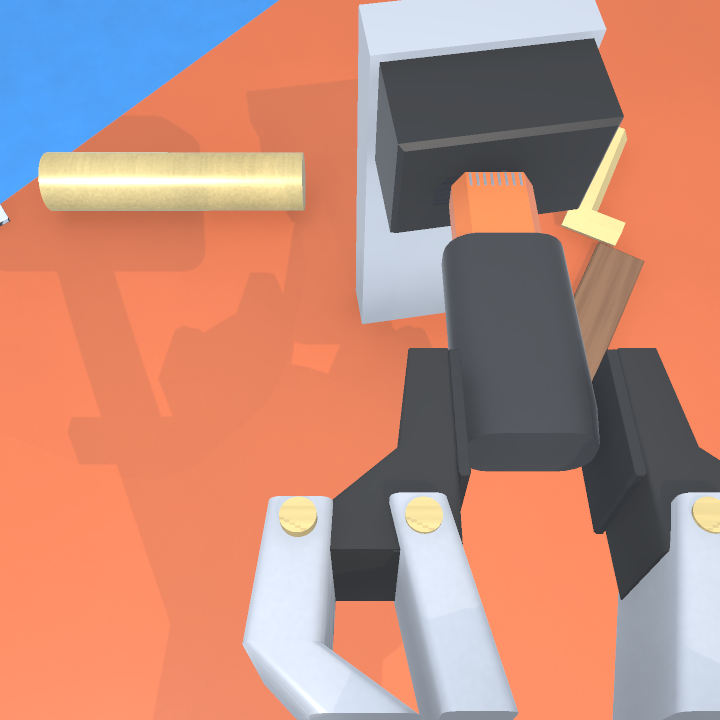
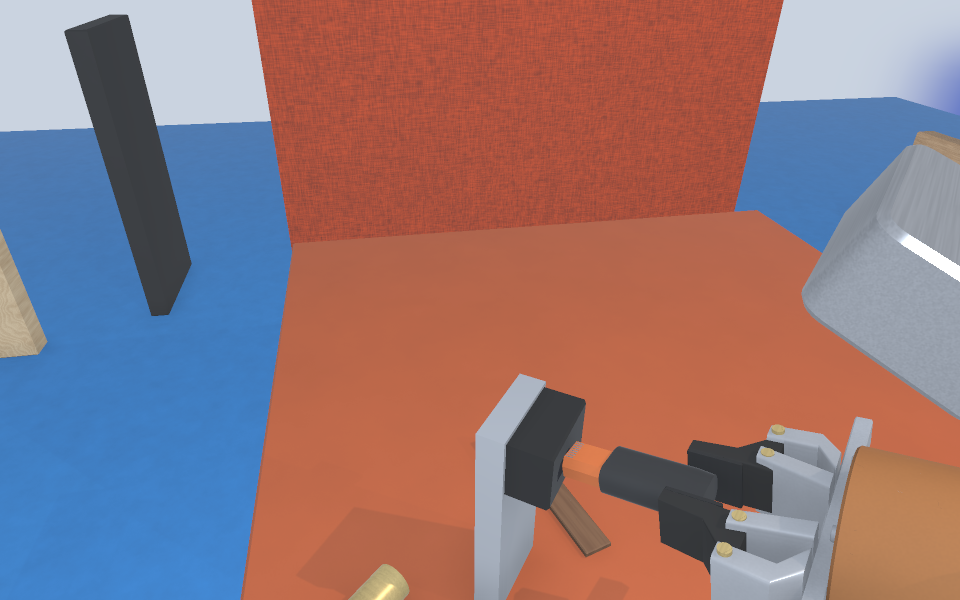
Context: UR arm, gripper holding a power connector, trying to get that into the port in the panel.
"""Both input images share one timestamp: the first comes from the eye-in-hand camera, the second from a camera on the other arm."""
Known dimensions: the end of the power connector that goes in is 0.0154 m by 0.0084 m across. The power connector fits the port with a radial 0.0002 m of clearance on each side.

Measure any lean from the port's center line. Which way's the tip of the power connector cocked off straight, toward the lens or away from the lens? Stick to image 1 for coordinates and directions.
Away
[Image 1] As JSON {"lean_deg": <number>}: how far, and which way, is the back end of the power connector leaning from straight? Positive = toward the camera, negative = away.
{"lean_deg": 14.5}
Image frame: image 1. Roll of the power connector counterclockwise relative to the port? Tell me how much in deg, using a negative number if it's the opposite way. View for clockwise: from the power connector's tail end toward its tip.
0.0
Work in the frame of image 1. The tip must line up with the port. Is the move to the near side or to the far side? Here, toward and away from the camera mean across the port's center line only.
Far side
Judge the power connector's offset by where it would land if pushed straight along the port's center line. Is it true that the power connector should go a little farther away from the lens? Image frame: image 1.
Yes
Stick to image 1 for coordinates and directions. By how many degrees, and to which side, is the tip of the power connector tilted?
5.1° to the right
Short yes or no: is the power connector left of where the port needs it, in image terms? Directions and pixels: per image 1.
No
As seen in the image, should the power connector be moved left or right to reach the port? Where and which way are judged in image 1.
Left
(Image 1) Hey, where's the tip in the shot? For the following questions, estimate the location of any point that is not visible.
(491, 188)
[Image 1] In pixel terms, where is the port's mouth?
(474, 187)
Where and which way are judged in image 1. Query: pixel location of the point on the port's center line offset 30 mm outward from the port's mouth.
(511, 325)
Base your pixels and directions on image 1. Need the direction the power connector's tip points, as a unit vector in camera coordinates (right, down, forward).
[0.00, -0.82, 0.57]
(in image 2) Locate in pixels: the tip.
(571, 456)
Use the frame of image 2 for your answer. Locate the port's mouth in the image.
(564, 462)
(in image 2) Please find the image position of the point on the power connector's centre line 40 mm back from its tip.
(663, 485)
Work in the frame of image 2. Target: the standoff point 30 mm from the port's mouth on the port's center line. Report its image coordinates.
(635, 487)
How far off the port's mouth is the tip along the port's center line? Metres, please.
0.0018 m
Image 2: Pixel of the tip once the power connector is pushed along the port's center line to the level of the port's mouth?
(566, 455)
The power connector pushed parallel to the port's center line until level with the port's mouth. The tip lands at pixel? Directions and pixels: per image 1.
(489, 180)
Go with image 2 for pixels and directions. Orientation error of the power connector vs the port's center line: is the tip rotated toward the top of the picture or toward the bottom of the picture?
Down
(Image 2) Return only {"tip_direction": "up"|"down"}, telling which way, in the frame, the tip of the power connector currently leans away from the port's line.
{"tip_direction": "down"}
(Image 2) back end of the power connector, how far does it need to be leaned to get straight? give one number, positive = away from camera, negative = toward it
+15.3°
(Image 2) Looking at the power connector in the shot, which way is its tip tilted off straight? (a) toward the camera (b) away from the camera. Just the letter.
b
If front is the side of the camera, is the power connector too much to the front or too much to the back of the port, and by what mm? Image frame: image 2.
Too much to the back, 0.7 mm.
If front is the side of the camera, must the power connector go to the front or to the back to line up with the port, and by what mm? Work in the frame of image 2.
To the front, 0.7 mm.
